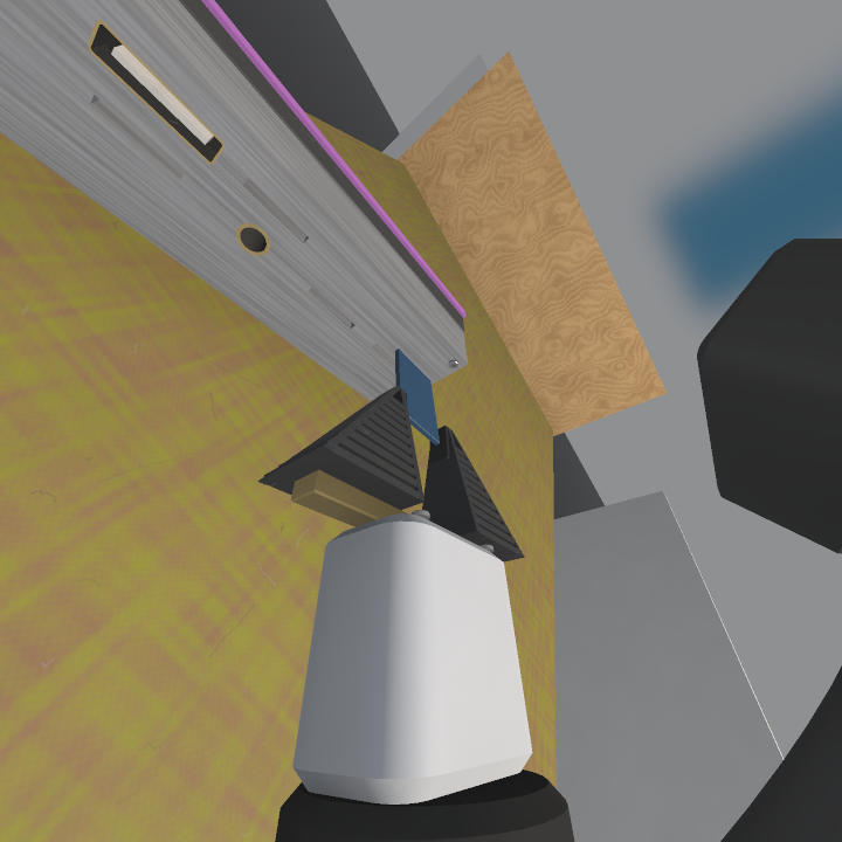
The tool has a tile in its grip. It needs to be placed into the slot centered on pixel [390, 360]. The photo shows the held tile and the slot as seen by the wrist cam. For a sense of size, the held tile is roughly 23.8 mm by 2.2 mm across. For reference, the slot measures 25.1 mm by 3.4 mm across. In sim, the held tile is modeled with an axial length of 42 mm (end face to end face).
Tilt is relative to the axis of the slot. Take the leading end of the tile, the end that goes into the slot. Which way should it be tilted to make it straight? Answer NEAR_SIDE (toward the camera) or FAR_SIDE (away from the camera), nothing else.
NEAR_SIDE
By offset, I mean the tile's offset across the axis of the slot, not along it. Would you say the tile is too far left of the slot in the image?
No
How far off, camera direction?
10 mm too close to the camera.
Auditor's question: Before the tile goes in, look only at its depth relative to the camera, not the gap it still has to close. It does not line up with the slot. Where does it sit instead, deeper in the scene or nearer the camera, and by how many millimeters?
Nearer the camera, 10 mm
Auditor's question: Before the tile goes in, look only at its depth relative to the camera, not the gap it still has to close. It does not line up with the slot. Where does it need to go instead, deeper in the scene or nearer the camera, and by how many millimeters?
Deeper in the scene, 10 mm
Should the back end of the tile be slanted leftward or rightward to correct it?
It should be slanted leftward.
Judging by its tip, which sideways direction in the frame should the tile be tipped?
Right
